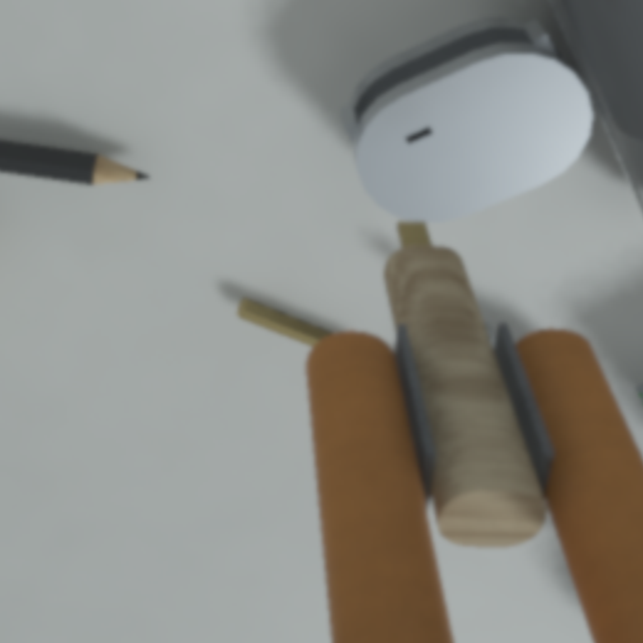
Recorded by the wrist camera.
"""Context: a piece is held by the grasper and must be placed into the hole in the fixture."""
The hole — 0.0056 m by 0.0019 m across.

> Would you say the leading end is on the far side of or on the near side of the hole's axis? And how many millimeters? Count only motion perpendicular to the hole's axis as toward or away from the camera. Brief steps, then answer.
Leading end at (410, 224), hole at (418, 135)
Gap along the axis ≈ 20.7 mm
Pushed straight in, it lands at (394, 161)
Its miss has a component of 18.7 px to the far side
Scale that way ≈ 4.02 px/mm
Offset = 18.7 / 4.02 = 4.7 mm
=> 4.7 mm to the far side
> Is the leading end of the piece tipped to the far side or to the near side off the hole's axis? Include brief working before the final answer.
If it were straight, the piece would be seen about 40° from end-on
It's seen about 42° from end-on
Its rear end leans 42 - 40 = 2° to the far side, so its leading end points to the near side
=> Near side
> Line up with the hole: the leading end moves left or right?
Right
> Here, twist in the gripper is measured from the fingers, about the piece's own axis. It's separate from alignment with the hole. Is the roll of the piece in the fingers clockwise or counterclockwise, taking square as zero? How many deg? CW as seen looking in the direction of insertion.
4° clockwise
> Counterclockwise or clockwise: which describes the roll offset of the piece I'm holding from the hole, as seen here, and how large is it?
Clockwise, 33°.
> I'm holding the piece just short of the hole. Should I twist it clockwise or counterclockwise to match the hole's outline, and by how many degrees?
Counterclockwise, 33 degrees.
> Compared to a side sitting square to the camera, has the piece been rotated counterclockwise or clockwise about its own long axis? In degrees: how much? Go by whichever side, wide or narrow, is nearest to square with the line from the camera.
21° clockwise
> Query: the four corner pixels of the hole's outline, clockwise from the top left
(404, 137), (429, 126), (433, 133), (408, 144)
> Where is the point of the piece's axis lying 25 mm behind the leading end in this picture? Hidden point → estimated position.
(439, 327)
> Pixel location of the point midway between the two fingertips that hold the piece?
(446, 356)
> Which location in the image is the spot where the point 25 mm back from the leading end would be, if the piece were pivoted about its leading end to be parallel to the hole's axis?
(437, 323)
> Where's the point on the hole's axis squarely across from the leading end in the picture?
(438, 196)
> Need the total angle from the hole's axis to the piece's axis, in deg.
2
